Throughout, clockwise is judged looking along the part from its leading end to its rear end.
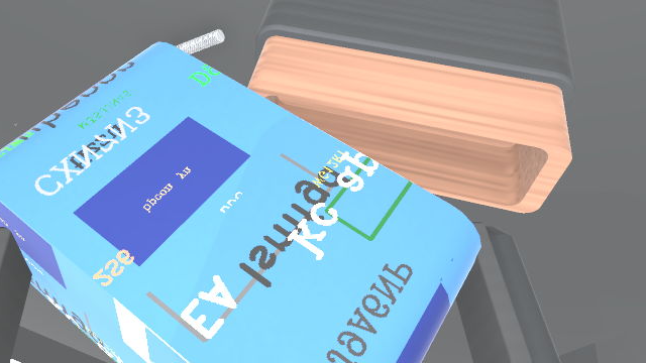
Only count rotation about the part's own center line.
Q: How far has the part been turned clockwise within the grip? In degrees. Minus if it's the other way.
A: -4.7
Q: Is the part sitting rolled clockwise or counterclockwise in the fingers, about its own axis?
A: counterclockwise
